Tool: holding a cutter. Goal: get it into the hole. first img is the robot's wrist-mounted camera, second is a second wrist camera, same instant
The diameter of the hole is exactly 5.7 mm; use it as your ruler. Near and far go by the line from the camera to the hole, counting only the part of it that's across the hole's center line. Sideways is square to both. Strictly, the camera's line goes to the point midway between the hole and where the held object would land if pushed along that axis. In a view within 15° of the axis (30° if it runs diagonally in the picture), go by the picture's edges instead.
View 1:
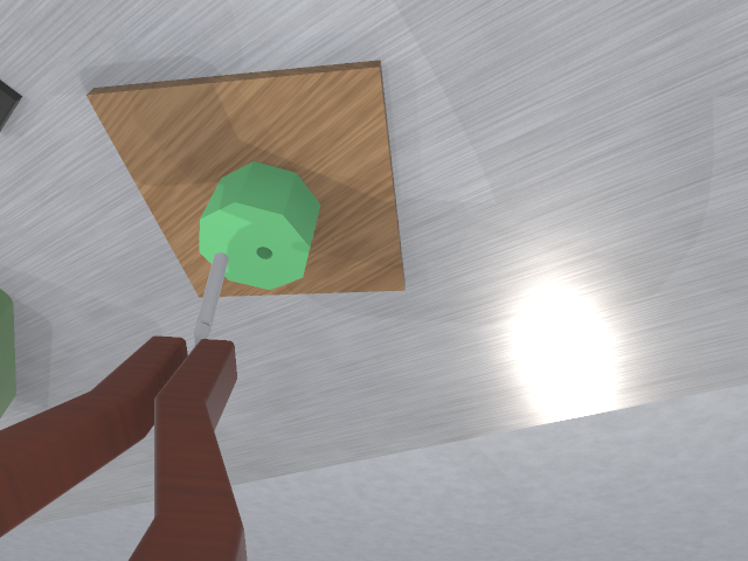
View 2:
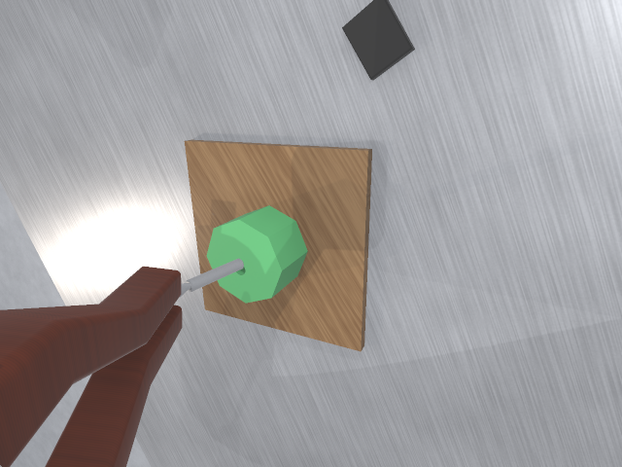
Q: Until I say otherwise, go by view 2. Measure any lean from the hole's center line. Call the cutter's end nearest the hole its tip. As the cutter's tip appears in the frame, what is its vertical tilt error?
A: Tip tilted down

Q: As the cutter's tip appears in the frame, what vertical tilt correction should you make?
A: Tip tilted up

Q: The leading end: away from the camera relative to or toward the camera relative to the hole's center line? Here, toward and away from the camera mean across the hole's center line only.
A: toward

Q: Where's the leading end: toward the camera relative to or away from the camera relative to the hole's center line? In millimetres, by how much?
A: toward, 12.5 mm

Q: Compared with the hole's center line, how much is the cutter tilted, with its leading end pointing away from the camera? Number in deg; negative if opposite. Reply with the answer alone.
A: -10

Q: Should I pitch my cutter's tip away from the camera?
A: Yes.

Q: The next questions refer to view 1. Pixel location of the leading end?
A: (221, 256)

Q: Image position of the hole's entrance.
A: (264, 253)

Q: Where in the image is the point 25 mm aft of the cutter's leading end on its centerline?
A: (203, 325)

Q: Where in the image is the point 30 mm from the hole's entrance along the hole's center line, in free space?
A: (241, 319)

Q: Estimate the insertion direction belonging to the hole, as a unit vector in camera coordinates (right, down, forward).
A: [0.07, -0.72, 0.69]

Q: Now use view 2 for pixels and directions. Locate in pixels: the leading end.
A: (240, 263)

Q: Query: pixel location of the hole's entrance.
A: (239, 269)

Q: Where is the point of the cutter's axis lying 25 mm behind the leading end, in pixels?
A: (188, 286)

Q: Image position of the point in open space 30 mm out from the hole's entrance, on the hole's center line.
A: (193, 299)

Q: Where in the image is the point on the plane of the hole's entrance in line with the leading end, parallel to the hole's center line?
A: (255, 253)

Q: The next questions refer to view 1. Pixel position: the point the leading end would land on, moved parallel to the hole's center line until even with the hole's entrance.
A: (231, 233)
